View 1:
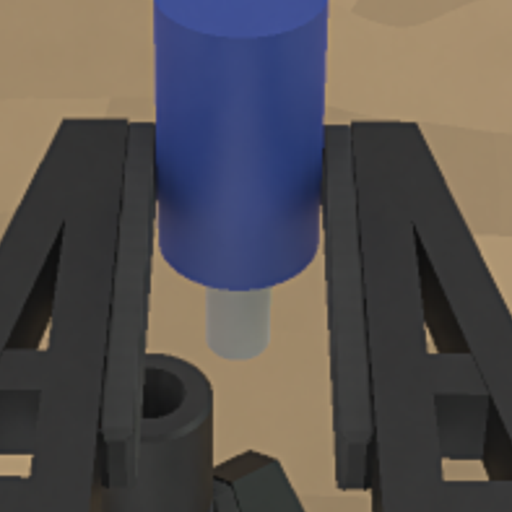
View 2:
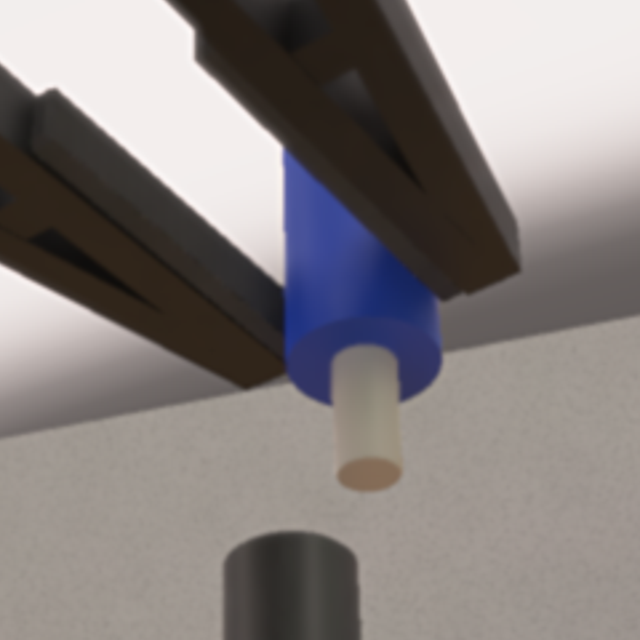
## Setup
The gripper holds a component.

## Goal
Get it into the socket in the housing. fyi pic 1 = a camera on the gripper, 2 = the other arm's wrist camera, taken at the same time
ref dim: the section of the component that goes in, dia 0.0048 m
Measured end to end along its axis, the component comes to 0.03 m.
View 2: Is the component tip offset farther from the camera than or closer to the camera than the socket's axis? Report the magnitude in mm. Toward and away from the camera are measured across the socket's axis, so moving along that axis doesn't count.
3.2 mm closer
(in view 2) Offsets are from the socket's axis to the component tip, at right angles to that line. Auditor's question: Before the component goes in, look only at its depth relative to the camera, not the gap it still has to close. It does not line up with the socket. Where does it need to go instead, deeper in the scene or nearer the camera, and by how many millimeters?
Deeper in the scene, 3.2 mm
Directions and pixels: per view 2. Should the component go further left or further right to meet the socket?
left
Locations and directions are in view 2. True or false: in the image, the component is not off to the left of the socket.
True
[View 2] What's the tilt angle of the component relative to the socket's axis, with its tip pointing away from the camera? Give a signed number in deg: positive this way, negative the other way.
0
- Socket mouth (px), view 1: [149, 393]
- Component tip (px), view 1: [237, 339]
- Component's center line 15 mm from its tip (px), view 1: [239, 176]
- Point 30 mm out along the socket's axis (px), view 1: [140, 58]
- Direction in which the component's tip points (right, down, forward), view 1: [-0.01, 0.84, 0.55]
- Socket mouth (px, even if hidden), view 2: [290, 562]
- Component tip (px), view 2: [369, 475]
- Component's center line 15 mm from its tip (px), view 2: [361, 304]
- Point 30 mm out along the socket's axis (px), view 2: [283, 230]
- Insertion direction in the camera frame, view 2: [0.02, 0.89, -0.45]
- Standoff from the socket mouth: 5.0 mm
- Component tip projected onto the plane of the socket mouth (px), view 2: [371, 536]
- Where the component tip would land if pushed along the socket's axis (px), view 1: [237, 389]
